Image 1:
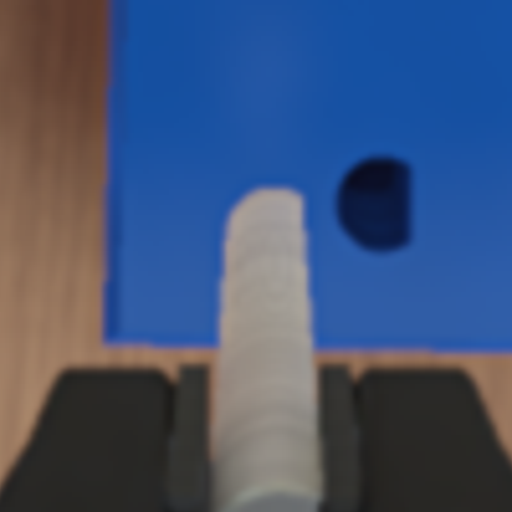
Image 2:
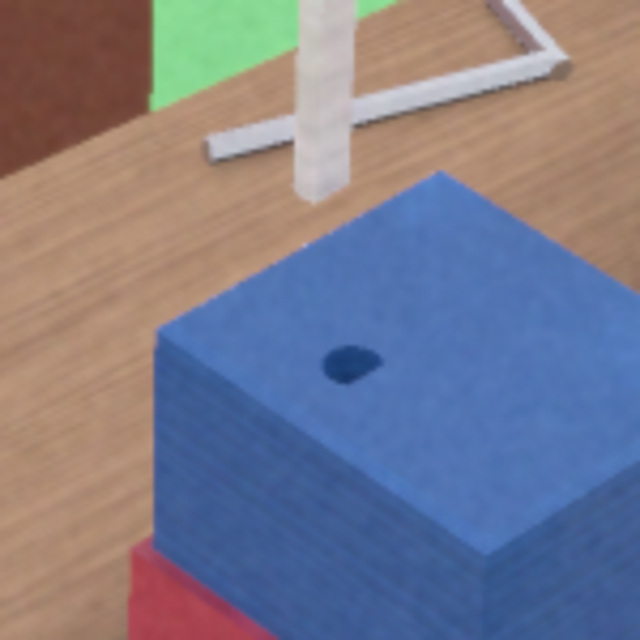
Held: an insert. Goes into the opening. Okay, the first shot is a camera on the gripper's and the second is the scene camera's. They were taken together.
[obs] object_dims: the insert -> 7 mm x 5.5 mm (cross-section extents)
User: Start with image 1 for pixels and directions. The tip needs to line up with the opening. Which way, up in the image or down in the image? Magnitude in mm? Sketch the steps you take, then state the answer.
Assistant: Tip at [274, 235], opening at [382, 204]
Gap along the axis ≈ 21.5 mm
Pushed straight in, it lands at [272, 171]
Its miss has a component of 33.0 px up in the image
Scale that way ≈ 12.27 px/mm
Offset = 33.0 / 12.27 = 2.7 mm
Final answer: down, 2.7 mm
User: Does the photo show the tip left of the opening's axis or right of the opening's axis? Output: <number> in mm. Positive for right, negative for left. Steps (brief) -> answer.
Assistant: Tip at [274, 235], opening at [382, 204]
Gap along the axis ≈ 21.5 mm
Pushed straight in, it lands at [272, 171]
Its miss has a component of 109.2 px left
Scale that way ≈ 11.8 px/mm
Offset = 109.2 / 11.8 = 9.3 mm
Final answer: -9.3
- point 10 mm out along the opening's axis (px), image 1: [389, 234]
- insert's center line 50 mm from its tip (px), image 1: [278, 488]
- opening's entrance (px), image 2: [352, 365]
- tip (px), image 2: [321, 188]
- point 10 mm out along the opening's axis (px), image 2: [355, 303]
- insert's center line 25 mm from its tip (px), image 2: [327, 23]
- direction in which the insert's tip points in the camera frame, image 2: [-0.06, 0.79, 0.60]
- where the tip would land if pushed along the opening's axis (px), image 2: [316, 323]
